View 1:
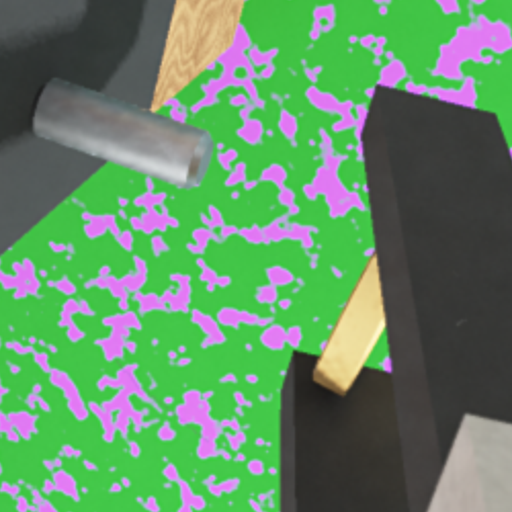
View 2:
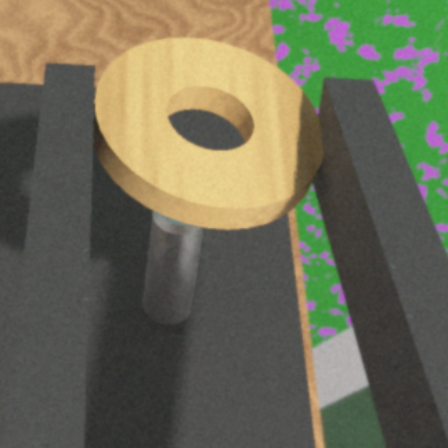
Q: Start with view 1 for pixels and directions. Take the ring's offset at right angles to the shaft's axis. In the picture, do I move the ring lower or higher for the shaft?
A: Move it higher in the picture.
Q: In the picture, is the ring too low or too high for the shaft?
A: It's too low in the picture.
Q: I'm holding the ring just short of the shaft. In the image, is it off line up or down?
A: down
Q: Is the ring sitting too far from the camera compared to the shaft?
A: No
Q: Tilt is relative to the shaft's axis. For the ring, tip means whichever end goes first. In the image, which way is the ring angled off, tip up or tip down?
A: Tip up
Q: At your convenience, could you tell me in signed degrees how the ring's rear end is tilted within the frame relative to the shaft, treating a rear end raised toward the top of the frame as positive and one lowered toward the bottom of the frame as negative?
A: -8°
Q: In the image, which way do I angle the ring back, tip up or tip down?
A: Tip down
